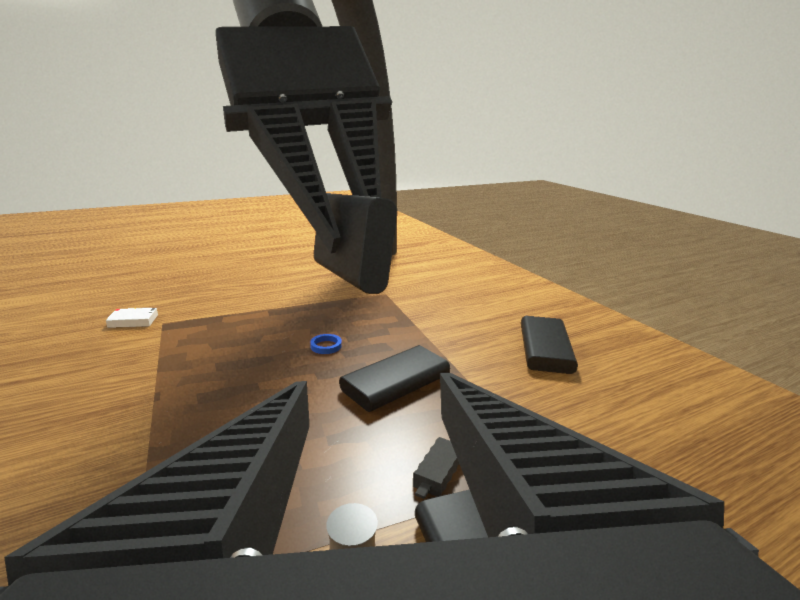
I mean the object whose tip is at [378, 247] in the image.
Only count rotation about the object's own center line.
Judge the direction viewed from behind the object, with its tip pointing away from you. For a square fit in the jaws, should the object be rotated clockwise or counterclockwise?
Clockwise

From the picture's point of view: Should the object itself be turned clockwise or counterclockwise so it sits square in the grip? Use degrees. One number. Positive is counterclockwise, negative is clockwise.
15

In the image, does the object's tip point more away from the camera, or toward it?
Toward
